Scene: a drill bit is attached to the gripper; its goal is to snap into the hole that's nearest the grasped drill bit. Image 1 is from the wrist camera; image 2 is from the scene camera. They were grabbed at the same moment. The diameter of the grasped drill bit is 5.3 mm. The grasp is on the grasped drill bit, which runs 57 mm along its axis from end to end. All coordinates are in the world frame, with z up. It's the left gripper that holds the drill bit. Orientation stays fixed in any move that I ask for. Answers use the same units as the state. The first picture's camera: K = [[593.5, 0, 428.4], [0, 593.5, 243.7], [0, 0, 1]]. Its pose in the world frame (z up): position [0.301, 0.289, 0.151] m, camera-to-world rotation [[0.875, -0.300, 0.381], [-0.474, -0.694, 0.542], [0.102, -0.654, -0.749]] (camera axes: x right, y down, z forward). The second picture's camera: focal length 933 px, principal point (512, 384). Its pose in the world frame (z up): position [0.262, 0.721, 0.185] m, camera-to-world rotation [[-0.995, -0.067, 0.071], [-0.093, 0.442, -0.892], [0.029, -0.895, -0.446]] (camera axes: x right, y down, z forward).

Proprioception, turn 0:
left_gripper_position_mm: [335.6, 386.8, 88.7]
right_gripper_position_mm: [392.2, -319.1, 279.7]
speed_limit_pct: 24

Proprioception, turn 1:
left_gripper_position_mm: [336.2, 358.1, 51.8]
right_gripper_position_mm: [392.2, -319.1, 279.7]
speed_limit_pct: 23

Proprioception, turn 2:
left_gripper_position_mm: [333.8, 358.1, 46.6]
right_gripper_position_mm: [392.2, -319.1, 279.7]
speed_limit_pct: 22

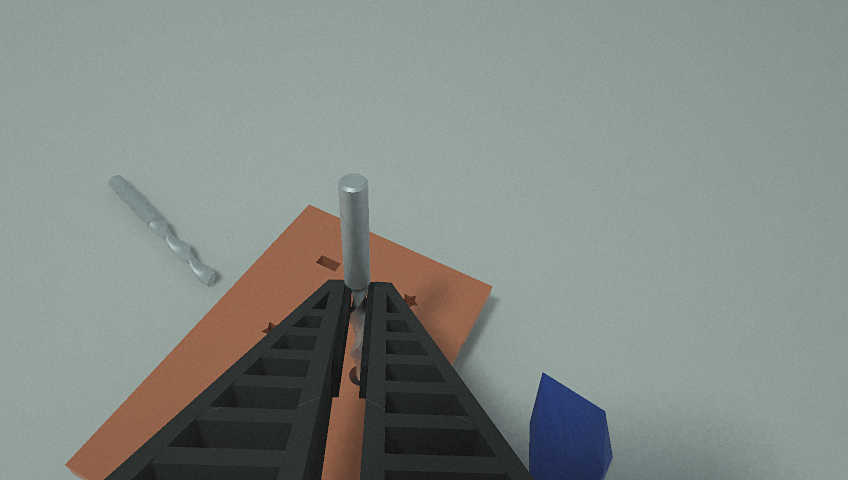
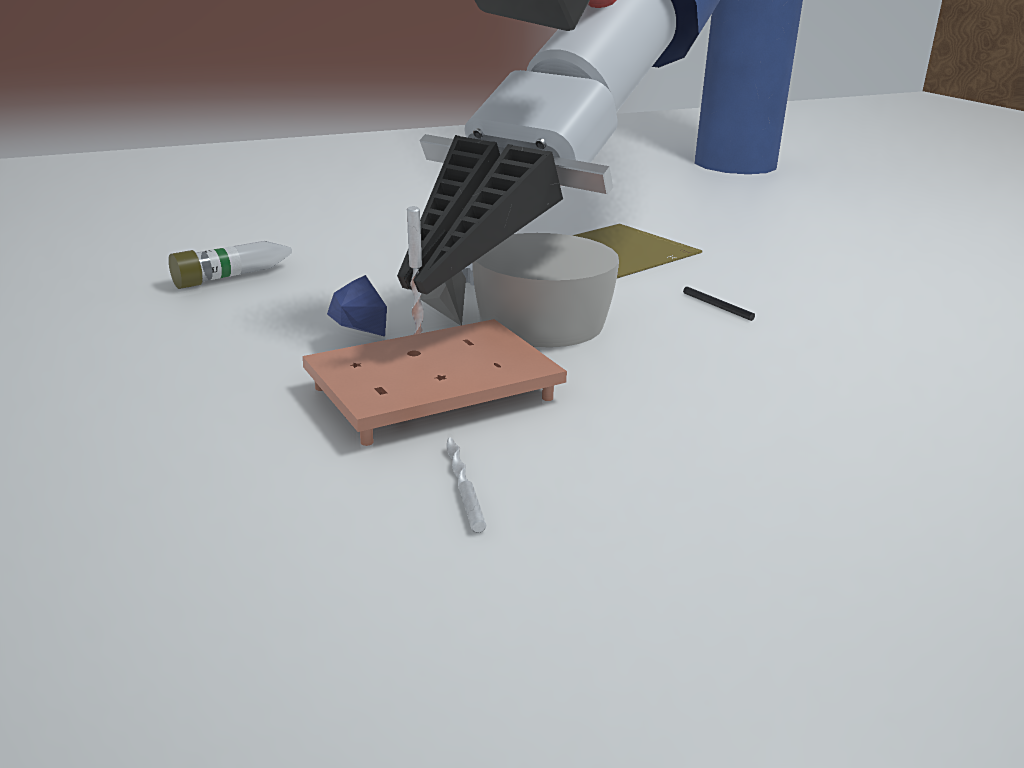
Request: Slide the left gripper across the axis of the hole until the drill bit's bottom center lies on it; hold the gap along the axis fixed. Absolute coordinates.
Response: [335.3, 361.5, 46.6]
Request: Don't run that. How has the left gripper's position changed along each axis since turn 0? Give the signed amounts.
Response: [-1.8, -28.7, -42.1]
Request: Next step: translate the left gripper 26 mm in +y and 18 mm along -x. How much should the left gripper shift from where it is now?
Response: [-18.0, 26.0, 0.0]
